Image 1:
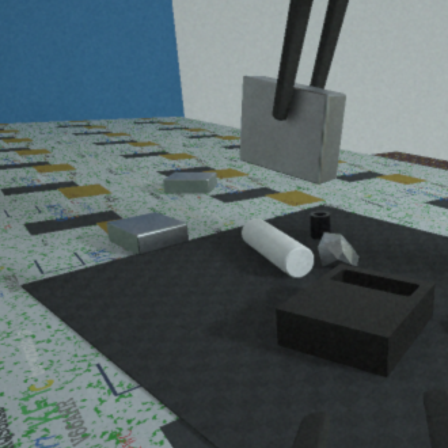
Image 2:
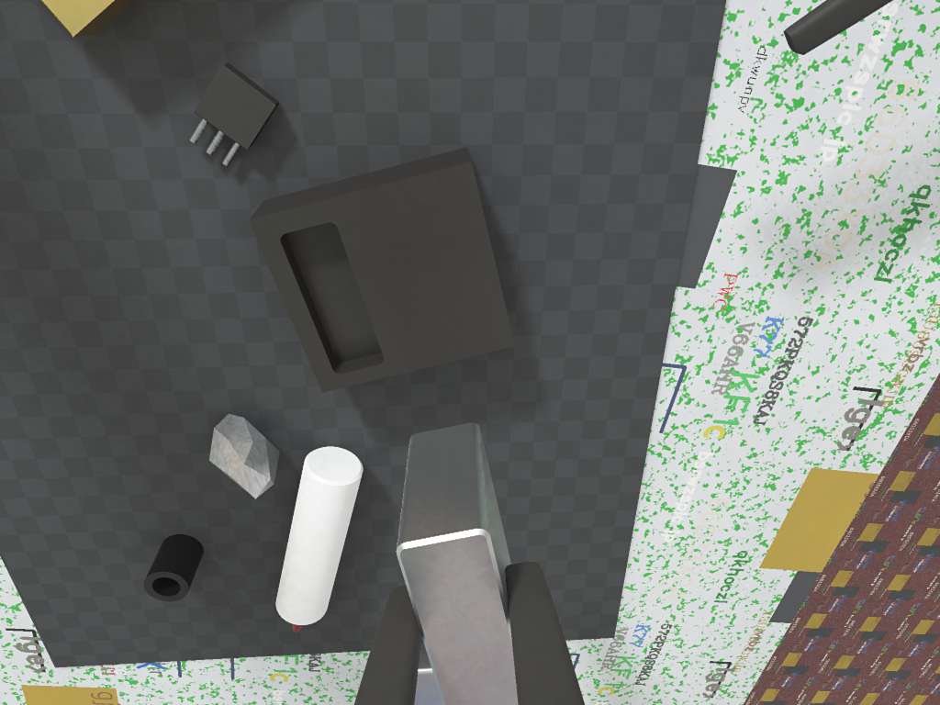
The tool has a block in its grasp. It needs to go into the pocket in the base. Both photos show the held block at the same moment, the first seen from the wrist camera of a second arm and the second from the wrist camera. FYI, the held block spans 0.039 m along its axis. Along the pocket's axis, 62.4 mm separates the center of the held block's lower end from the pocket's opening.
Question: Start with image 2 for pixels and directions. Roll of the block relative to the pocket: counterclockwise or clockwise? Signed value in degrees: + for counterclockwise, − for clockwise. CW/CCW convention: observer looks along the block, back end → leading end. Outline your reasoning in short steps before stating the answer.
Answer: Across its leading end, its midline runs from [434, 519] to [495, 507]
Matched to the pocket, that would run from [434, 520] to [495, 506]
So it's rolled about 2° clockwise
=> -2
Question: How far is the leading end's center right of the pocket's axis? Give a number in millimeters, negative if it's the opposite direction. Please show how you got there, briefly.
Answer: Leading end at [465, 513], pocket at [335, 303]
Gap along the axis ≈ 62.4 mm
Pushed straight in, it lands at [453, 375]
Its miss has a component of 124.1 px right
Scale that way ≈ 3.27 px/mm
Offset = 124.1 / 3.27 = 38.0 mm
=> 38.0
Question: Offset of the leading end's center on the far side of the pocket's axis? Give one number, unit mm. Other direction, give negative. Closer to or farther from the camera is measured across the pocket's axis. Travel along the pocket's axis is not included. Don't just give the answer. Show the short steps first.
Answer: Image 2: leading end at [465, 513], pocket at [335, 303]
Image 1: leading end at [287, 169], pocket at [374, 282]
Let g be the gap along the axis, d the offset away from image 2's camera, and s the offset to the right in image 2
s ≈ 37.9 mm
In image 2 it looks 38.5 mm out along the axis: 0.43 g + 0.88 d - 0.2 s = 38.5
In image 1 it looks 52.3 mm out along the axis: 0.91 g + 0.29 d - 0.29 s = 52.3
Solving: g = 62.6 mm, d = 21.8 mm
=> 21.8
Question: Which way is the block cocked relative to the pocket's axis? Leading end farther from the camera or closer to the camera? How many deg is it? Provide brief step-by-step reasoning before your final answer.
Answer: Leading end at [465, 513]
30 mm back along its center line: [468, 607]
If it were straight, that would be at [473, 623]
The difference has a component of 14.3 px closer to the camera
At about 3.59 px/mm, that's 14.3 / 3.59 = 4.0 mm
Its back end leans asin(4.0 / 30) = 8° that way, so its leading end points farther from the camera
=> farther, 8°
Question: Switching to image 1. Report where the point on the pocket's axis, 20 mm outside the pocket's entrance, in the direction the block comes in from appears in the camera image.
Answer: [375, 247]
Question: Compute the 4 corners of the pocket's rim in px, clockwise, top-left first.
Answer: [328, 279], [343, 268], [420, 284], [409, 297]
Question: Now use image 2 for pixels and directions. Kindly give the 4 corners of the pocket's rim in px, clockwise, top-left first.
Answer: [277, 235], [334, 220], [385, 363], [335, 375]
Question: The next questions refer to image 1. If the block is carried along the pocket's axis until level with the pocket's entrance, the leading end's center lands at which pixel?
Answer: [292, 289]
